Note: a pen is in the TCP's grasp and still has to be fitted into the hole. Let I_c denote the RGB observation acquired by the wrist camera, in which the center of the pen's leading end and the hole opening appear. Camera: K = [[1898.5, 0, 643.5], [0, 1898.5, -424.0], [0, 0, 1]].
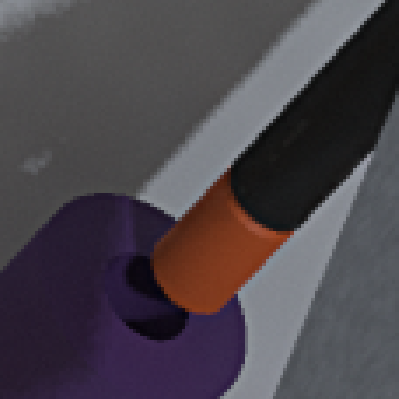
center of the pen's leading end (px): (184, 281)
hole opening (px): (146, 296)
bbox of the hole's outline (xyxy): [103, 252, 188, 340]
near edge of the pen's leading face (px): (168, 298)
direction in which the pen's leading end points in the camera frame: [-0.66, 0.72, 0.23]
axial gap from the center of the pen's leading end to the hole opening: 1.2 mm
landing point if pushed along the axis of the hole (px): (176, 289)
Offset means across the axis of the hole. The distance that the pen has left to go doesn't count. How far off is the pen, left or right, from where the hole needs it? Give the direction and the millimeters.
1.5 mm right
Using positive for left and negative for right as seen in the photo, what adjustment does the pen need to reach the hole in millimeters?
+1.5 mm
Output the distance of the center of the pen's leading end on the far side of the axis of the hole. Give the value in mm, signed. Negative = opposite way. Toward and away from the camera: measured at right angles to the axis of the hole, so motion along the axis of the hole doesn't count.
3.5
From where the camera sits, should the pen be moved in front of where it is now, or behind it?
in front
